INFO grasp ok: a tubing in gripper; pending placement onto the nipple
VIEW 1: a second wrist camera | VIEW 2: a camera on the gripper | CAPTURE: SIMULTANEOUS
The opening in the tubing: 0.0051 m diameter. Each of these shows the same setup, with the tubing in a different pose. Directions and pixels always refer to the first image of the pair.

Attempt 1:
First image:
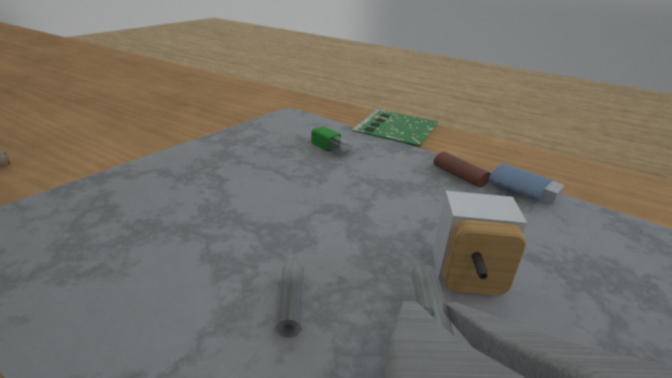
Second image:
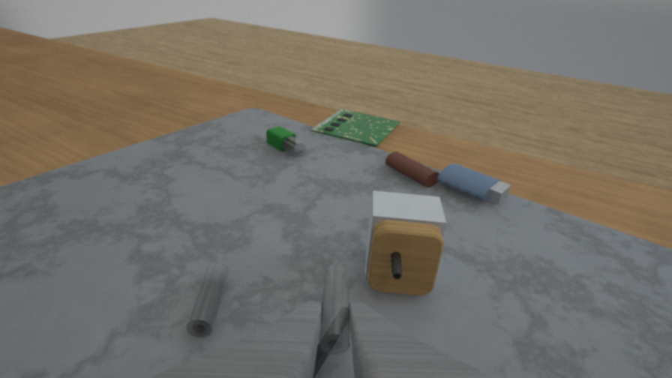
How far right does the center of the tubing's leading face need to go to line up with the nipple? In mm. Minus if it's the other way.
23.5
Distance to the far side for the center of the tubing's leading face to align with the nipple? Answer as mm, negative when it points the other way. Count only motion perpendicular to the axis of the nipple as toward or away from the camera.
10.0
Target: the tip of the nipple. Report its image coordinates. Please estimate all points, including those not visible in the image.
(483, 276)

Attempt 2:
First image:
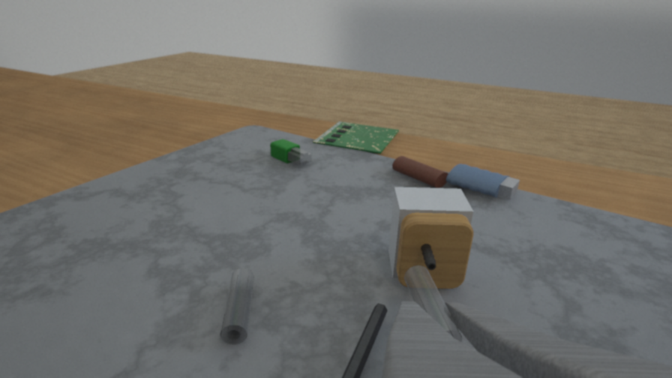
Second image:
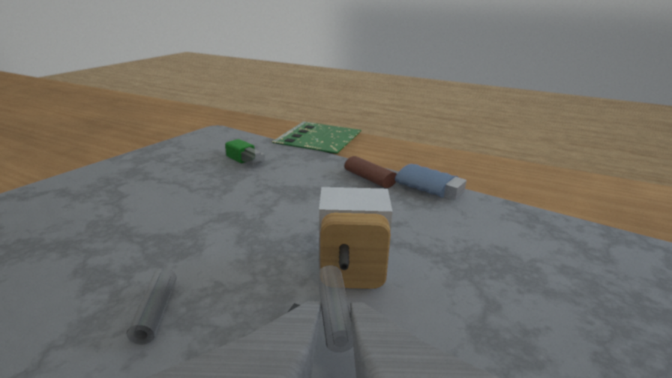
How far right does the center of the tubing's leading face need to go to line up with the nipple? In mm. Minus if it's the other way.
7.1
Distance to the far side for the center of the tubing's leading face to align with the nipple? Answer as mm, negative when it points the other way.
-1.7
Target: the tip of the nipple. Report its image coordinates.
(431, 266)

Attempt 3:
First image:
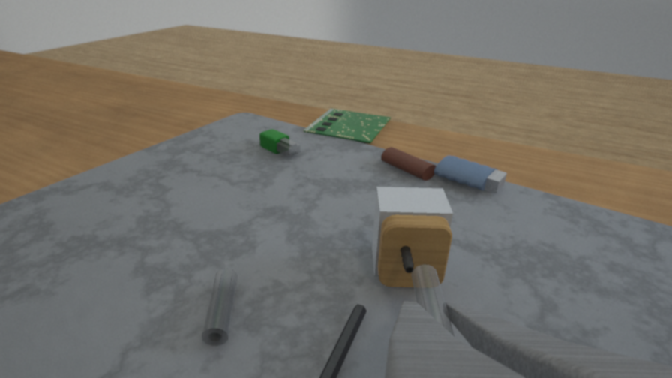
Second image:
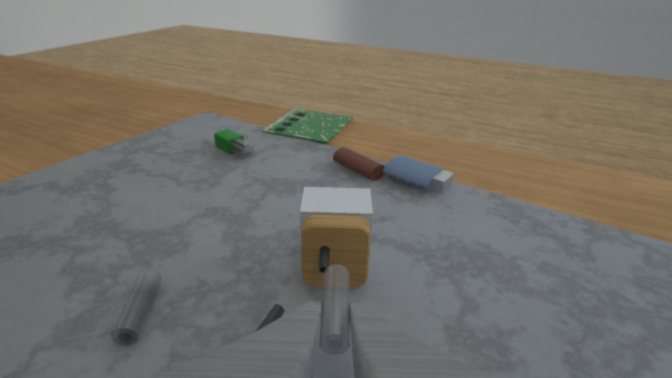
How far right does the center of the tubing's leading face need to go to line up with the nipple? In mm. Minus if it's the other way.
-5.6
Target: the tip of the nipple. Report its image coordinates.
(409, 269)

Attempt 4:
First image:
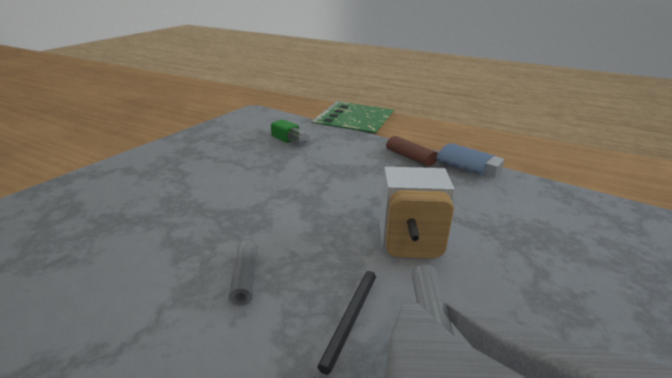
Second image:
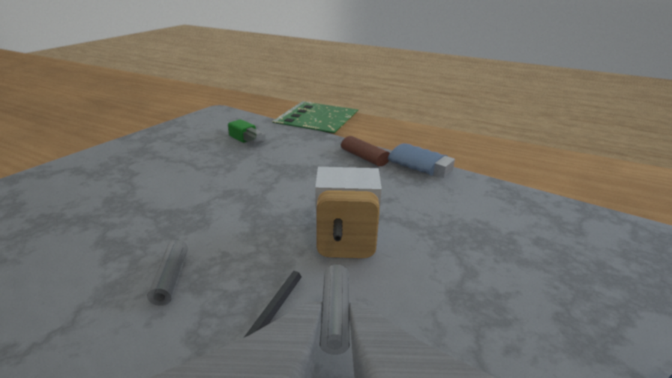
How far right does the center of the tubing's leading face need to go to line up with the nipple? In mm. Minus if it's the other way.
0.0
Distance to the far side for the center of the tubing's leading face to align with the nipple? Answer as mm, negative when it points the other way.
0.0
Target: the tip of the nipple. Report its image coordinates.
(415, 238)

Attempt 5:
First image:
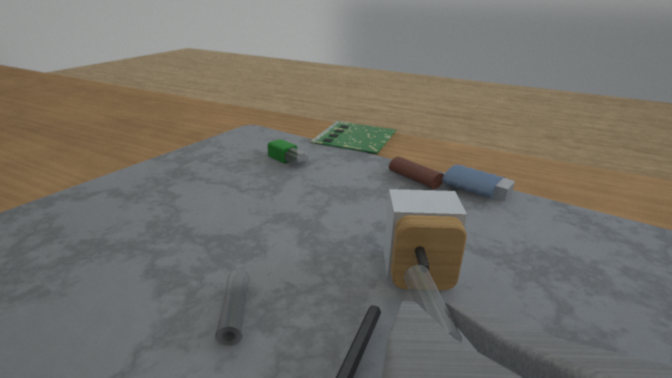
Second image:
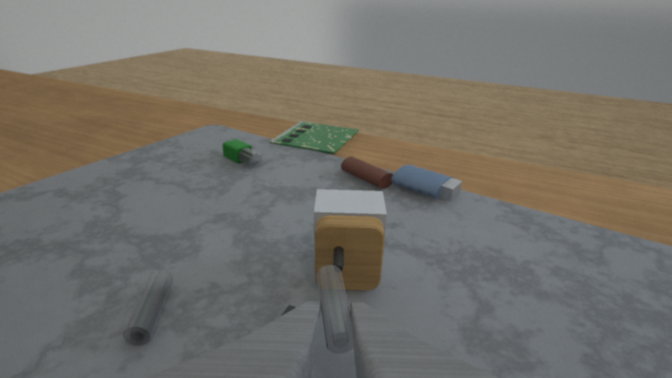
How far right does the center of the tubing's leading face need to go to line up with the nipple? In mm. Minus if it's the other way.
4.1
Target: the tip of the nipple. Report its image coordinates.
(424, 269)

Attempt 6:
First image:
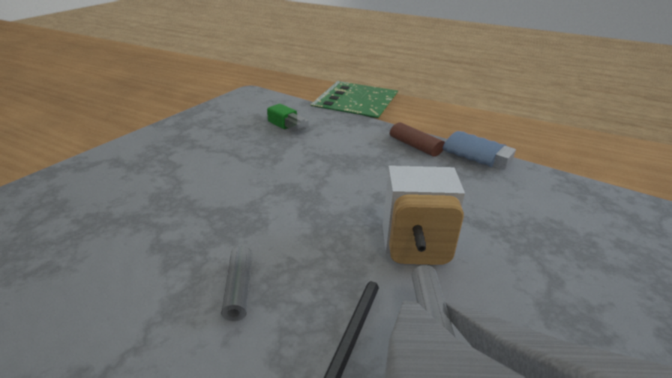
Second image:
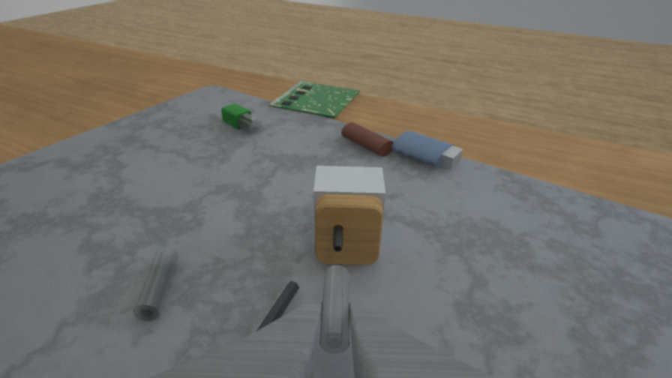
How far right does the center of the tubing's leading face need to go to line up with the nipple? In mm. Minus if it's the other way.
1.5
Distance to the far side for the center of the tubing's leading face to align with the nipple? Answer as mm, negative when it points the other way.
-4.4
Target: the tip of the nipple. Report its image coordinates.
(421, 248)
